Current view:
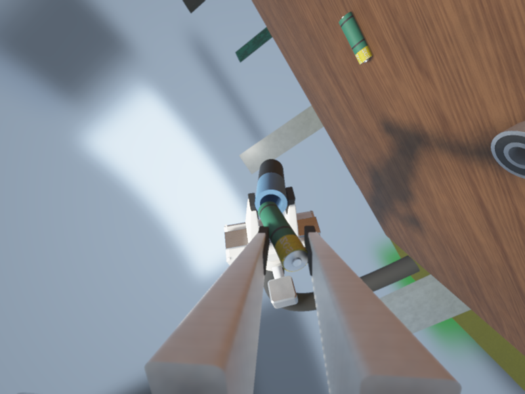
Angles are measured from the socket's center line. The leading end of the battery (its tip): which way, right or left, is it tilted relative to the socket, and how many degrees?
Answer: Left, 17°
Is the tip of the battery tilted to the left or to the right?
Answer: The tip is tilted to the left.
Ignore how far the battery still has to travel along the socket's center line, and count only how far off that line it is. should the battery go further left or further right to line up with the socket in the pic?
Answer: further right
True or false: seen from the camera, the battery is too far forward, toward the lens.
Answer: True
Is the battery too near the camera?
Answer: Yes
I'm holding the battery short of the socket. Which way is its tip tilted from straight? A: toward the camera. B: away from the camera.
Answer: B
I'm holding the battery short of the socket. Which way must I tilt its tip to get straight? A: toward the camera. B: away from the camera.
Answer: A
